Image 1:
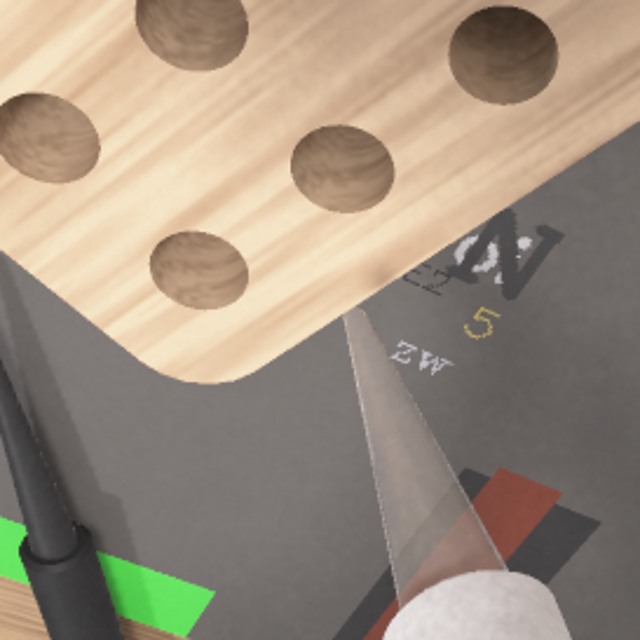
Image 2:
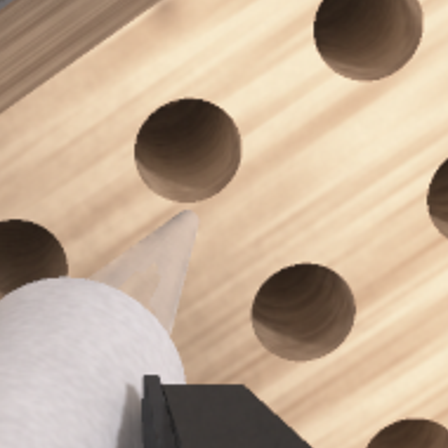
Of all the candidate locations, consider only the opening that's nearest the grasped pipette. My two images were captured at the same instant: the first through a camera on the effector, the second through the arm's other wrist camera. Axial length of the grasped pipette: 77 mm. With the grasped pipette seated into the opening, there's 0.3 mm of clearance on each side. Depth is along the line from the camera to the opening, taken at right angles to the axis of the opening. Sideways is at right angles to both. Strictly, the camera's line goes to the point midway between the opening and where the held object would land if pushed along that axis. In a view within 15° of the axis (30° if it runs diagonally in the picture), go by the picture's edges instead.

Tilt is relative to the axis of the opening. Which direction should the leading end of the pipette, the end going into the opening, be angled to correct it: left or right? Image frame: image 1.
right

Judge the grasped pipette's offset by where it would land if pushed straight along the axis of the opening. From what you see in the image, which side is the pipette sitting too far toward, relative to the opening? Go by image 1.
The right

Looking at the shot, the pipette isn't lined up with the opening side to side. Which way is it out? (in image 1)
Right

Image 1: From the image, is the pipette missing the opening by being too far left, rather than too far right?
No
